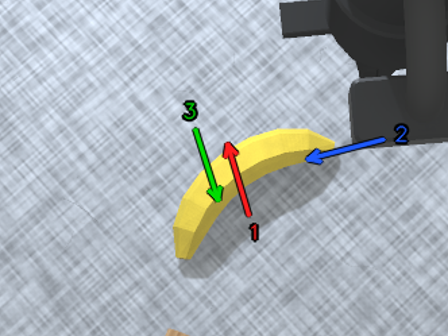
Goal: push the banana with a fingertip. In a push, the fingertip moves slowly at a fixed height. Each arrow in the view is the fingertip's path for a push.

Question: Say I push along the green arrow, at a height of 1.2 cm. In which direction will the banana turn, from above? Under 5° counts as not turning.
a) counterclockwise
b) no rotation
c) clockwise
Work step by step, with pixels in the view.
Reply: The push goes from (195, 129) to (218, 199).
In the view, it goes mostly down.
The center of mass is at (240, 176).
The push's line passes left of the center of mass.
Pushing down, left of the center of mass, turns it counterclockwise.
Answer: a
